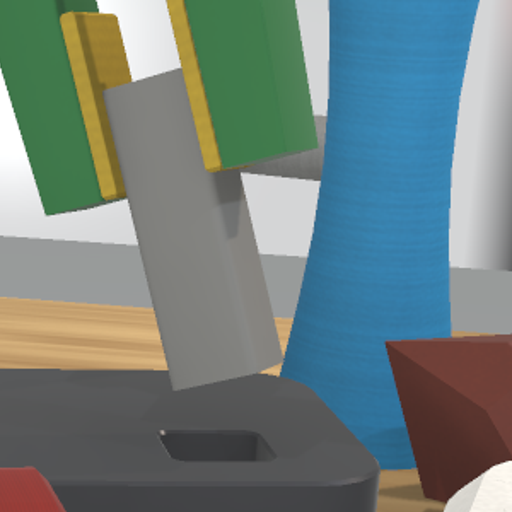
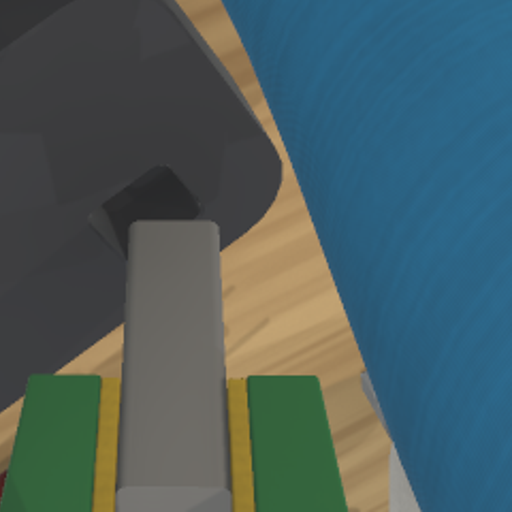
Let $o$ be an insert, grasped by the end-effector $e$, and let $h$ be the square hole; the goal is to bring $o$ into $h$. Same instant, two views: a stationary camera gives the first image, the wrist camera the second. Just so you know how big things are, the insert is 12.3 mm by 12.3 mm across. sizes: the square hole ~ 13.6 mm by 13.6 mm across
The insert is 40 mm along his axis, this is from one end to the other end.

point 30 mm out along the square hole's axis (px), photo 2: (224, 390)
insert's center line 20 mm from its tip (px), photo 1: (194, 227)
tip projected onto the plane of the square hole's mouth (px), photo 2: (152, 208)
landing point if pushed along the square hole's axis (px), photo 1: (223, 444)
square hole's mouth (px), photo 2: (147, 215)
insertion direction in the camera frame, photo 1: [-0.03, 0.95, 0.31]

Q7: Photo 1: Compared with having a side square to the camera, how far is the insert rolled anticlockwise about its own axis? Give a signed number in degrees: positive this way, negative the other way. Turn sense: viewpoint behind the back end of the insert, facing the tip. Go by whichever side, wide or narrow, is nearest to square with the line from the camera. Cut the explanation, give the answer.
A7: -20.4

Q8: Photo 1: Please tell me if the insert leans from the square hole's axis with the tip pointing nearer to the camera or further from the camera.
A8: nearer

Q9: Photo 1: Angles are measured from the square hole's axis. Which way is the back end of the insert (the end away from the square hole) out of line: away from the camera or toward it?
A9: Away from the camera
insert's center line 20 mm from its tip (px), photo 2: (173, 376)
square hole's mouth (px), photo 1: (216, 445)

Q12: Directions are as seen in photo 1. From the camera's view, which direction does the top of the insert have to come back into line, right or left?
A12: Right

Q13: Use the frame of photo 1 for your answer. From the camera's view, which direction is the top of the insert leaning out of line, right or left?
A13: Left
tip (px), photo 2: (174, 257)

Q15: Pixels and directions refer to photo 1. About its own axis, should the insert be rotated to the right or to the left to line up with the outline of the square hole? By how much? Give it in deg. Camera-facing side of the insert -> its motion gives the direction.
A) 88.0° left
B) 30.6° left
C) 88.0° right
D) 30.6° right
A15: D
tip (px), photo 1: (228, 376)
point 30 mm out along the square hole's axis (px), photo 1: (232, 221)

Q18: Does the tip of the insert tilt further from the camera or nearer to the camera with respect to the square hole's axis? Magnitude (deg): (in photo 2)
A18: 11.1° further

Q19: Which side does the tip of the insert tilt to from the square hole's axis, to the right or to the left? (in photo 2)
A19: right

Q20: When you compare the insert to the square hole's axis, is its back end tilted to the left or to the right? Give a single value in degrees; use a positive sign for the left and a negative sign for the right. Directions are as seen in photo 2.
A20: 17.2
